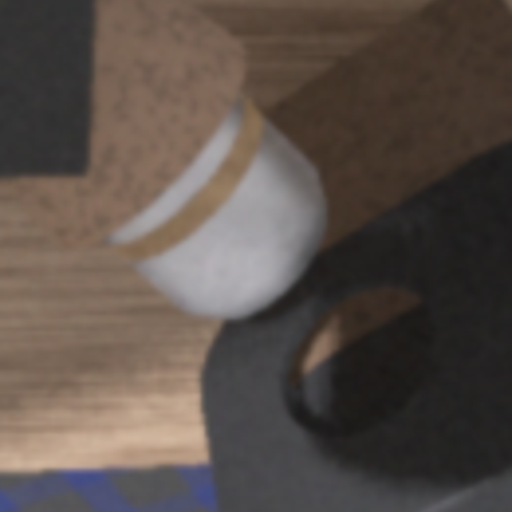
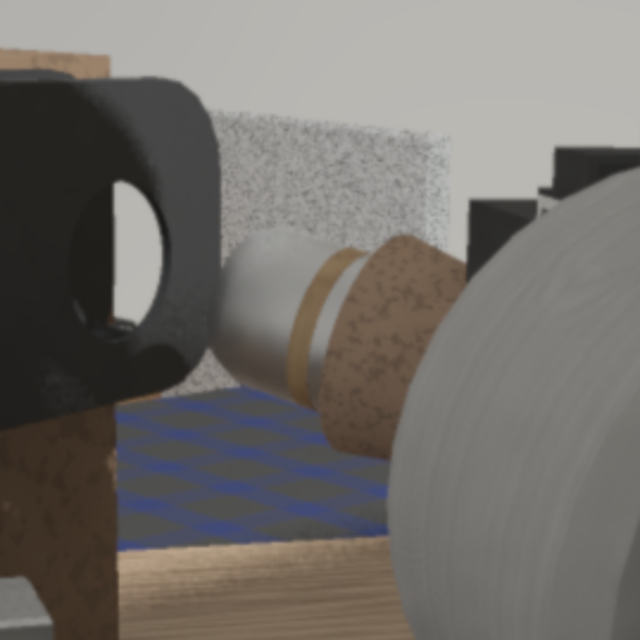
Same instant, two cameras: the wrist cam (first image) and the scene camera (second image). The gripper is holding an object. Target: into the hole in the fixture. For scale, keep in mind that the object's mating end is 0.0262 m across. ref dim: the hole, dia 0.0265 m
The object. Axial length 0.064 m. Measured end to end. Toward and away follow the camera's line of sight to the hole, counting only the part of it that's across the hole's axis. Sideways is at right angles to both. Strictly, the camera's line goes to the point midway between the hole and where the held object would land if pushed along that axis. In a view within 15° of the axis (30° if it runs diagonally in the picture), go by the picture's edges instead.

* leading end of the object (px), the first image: [264, 254]
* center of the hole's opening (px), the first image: [355, 357]
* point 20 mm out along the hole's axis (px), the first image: [287, 289]
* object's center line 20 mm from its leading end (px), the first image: [165, 161]
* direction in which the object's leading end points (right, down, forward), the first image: [0.73, 0.62, 0.29]
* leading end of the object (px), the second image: [244, 298]
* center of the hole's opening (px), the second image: [121, 262]
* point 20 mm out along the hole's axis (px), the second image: [218, 275]
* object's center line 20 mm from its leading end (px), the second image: [352, 336]
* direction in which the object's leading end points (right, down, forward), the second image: [-0.89, -0.34, 0.30]
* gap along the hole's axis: 25.0 mm
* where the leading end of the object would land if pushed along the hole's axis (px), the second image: [121, 281]
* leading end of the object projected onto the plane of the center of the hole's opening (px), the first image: [350, 341]

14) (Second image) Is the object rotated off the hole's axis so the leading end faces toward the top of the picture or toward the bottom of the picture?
up

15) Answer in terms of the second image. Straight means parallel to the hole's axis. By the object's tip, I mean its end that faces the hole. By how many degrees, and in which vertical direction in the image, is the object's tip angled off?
10° up

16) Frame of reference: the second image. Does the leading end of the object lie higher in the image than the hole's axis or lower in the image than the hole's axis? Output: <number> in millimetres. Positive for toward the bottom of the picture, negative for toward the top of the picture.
3.1

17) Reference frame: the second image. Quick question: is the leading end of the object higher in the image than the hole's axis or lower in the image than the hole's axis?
lower

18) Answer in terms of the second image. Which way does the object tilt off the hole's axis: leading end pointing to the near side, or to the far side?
near side

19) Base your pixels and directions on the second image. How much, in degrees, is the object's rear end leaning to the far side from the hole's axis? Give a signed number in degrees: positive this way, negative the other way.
8
